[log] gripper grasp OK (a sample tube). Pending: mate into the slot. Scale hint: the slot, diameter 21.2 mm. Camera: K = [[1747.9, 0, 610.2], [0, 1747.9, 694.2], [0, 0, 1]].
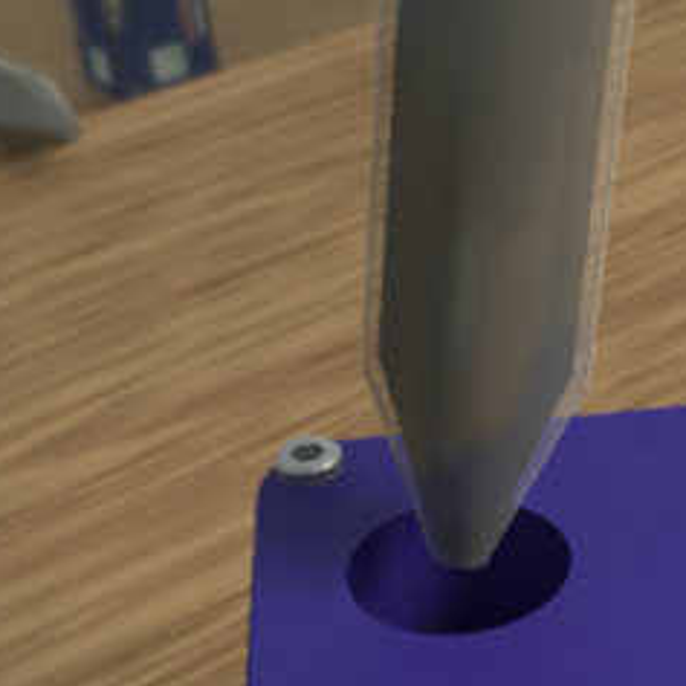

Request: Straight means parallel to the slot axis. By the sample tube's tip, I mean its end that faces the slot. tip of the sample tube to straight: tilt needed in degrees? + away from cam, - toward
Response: +11°
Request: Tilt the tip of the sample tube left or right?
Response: Right
